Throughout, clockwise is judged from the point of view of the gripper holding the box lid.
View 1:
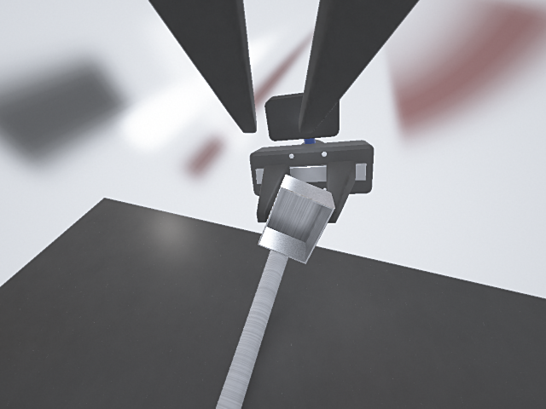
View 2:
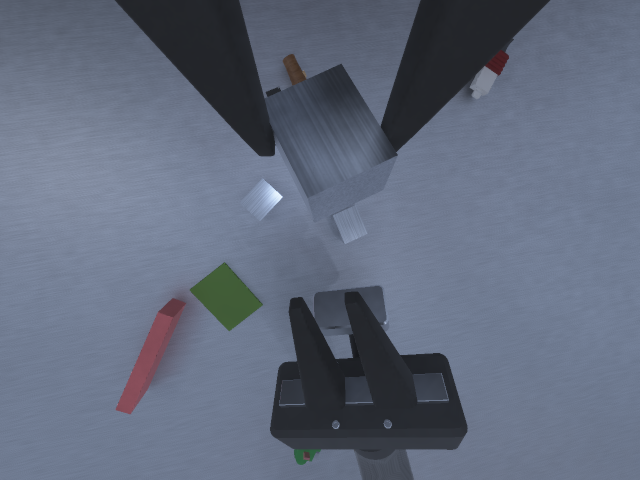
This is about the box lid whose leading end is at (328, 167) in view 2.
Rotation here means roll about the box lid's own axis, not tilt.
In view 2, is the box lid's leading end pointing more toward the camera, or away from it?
Away

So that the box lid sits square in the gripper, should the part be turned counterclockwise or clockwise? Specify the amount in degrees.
Clockwise, 26°

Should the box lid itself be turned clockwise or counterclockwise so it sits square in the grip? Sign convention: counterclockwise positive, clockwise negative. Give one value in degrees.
-26
